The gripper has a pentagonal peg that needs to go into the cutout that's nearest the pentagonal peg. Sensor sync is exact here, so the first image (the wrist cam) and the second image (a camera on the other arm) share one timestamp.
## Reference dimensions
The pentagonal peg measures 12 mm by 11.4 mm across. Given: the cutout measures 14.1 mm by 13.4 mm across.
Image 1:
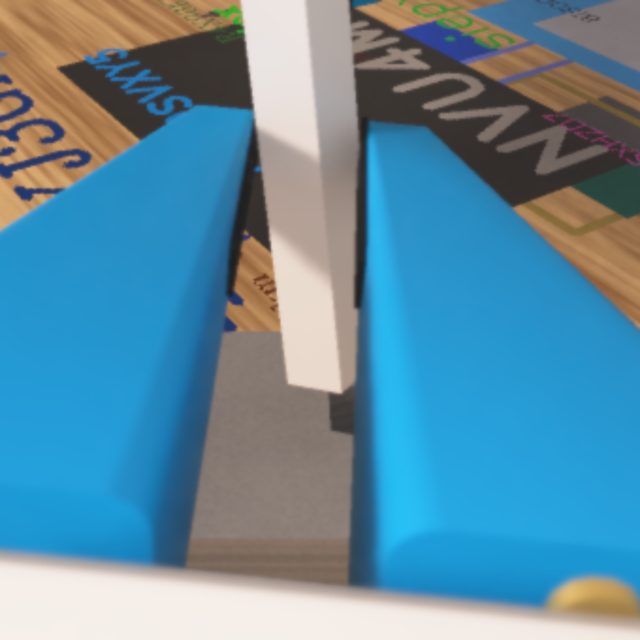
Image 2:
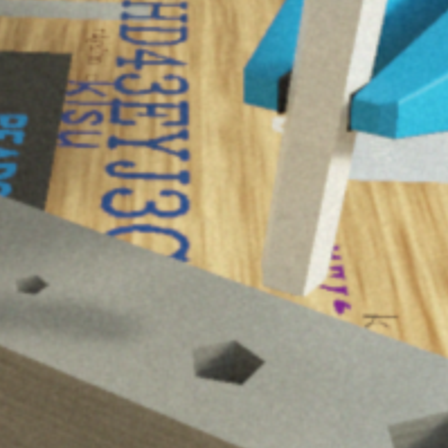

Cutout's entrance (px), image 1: (369, 410)
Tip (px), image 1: (328, 368)
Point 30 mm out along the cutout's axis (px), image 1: (377, 238)
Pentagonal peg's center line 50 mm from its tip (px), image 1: (292, 14)
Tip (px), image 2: (289, 278)
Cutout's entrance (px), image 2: (226, 362)
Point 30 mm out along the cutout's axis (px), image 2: (234, 215)
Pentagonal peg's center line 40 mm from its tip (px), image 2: (330, 63)
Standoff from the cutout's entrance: 15 mm
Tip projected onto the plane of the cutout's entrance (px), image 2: (283, 349)
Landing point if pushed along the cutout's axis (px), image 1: (326, 454)

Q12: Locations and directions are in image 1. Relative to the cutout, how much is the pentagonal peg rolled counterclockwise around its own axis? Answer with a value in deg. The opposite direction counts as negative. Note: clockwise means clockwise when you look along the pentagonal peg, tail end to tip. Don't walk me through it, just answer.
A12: -4

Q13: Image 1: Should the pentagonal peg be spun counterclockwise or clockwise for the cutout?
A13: Counterclockwise

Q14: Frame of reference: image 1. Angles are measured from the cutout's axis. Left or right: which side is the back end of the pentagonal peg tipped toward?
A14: Left

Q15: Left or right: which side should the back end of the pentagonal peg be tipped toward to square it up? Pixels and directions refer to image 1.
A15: Right

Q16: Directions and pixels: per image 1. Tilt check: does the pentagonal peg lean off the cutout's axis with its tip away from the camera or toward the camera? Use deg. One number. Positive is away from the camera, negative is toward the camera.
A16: -1

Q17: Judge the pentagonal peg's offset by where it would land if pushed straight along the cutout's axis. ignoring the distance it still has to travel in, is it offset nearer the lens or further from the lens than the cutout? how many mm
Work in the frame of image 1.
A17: nearer the lens, 10 mm

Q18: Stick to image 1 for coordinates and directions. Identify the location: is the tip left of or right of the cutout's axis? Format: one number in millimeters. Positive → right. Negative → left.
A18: -6

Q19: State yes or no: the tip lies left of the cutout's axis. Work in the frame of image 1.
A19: Yes

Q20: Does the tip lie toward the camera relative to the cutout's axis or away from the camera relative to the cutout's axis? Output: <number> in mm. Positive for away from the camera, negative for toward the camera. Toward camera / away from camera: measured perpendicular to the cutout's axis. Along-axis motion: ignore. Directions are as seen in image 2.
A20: +5

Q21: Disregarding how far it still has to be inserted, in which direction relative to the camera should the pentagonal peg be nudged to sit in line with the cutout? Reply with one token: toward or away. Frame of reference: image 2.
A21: toward
